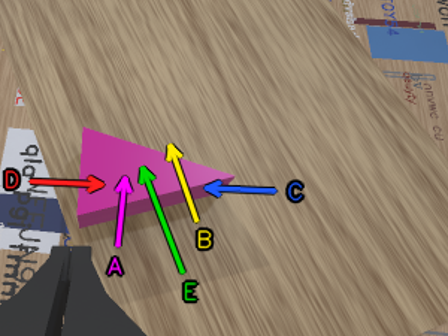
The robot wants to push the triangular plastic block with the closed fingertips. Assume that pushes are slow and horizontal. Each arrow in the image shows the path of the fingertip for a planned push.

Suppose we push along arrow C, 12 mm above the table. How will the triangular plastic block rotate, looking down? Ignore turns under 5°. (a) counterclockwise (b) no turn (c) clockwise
b
